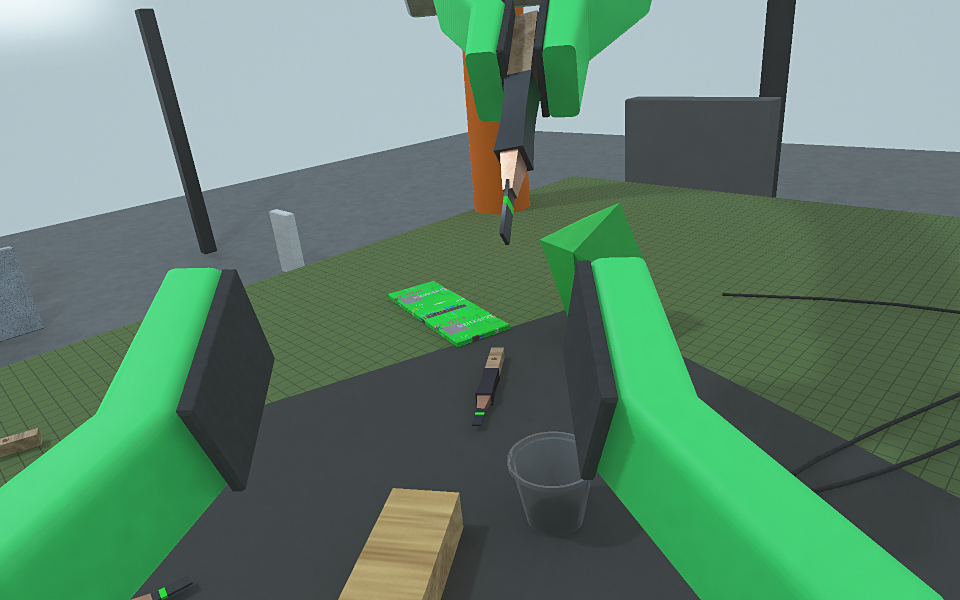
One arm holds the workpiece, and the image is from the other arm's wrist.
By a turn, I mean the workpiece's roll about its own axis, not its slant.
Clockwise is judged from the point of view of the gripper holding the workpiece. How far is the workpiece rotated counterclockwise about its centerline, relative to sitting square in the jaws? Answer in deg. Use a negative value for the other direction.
-10
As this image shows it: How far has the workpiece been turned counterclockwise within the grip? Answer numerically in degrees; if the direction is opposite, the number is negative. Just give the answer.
+10
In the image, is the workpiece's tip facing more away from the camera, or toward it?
toward
